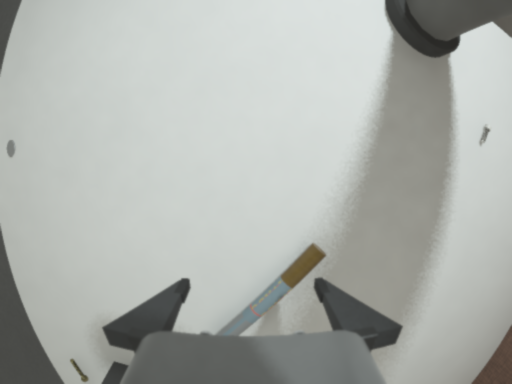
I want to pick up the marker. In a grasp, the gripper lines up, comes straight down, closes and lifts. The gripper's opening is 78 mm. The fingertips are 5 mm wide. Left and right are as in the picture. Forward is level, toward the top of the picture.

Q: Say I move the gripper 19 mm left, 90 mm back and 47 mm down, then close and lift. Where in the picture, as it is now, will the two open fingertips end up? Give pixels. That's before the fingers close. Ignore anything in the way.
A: (194, 331) and (273, 333)

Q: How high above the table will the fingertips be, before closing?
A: 12 mm

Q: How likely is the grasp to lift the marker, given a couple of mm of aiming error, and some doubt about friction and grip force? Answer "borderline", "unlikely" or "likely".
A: unlikely

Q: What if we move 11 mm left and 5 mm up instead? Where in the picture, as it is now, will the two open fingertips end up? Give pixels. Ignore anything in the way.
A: (171, 286) and (298, 288)

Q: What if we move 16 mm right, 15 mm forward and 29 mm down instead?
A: (219, 244) and (327, 242)

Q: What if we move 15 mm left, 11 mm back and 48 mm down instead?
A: (187, 262) and (281, 264)

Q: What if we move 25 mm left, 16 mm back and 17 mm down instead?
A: (165, 287) and (271, 291)

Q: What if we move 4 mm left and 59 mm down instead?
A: (201, 246) and (293, 246)

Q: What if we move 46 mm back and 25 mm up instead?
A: (192, 360) and (313, 359)

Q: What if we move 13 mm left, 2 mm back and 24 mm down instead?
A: (180, 266) and (287, 267)

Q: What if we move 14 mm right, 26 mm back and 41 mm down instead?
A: (221, 284) and (315, 282)
